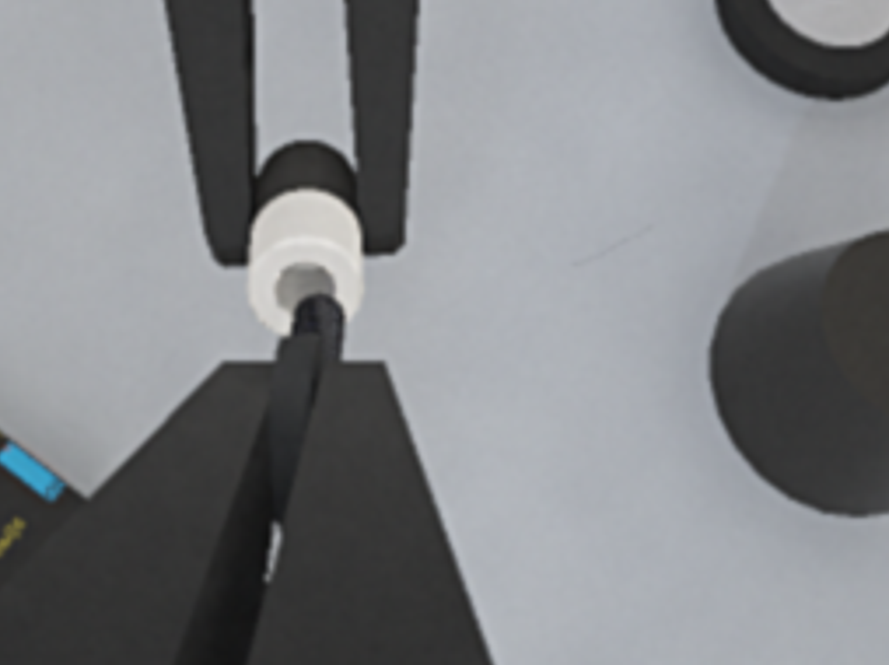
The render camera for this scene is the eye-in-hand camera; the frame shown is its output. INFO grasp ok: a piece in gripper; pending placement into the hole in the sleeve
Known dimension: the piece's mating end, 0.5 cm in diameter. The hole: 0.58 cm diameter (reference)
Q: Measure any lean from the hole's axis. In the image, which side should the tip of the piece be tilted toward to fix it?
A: Left

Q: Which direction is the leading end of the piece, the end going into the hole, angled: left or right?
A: right

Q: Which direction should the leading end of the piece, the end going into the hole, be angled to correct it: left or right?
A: left

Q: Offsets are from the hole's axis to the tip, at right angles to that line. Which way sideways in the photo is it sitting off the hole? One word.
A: right
